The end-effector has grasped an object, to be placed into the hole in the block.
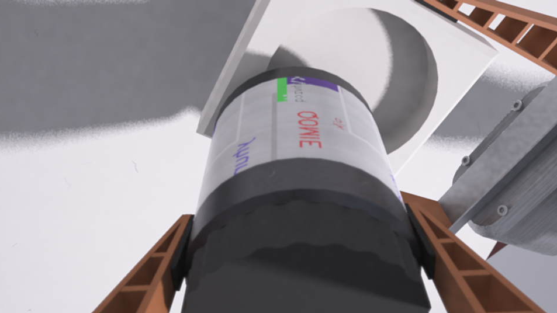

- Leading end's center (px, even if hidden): (294, 138)
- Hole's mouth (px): (349, 95)
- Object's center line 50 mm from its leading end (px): (300, 238)
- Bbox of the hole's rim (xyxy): [262, 7, 438, 165]
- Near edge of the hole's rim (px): (339, 9)
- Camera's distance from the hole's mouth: 15.7 cm
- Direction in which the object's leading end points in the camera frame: [0.00, -0.57, 0.82]
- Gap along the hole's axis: 0.3 mm
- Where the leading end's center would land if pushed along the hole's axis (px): (294, 138)
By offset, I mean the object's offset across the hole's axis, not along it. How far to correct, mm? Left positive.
-21.1 mm
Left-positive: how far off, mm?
21.1 mm
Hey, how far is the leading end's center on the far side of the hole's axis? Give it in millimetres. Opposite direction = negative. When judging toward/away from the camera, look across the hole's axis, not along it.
13.4
